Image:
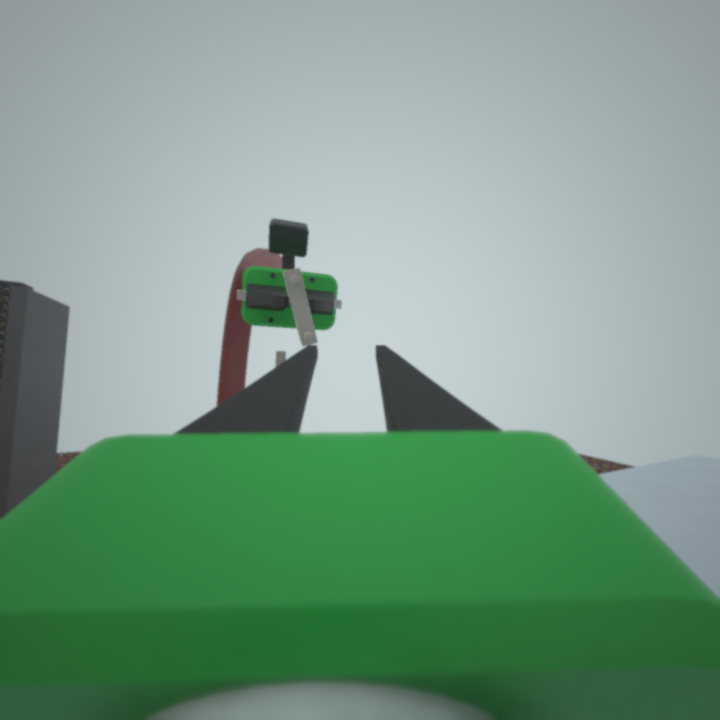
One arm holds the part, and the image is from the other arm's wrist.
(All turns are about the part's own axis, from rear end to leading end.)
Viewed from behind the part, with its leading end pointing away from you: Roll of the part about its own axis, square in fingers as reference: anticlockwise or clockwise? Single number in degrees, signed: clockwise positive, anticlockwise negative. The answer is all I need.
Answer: 17

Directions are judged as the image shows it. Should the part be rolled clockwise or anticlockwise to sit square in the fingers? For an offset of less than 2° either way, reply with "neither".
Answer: Clockwise
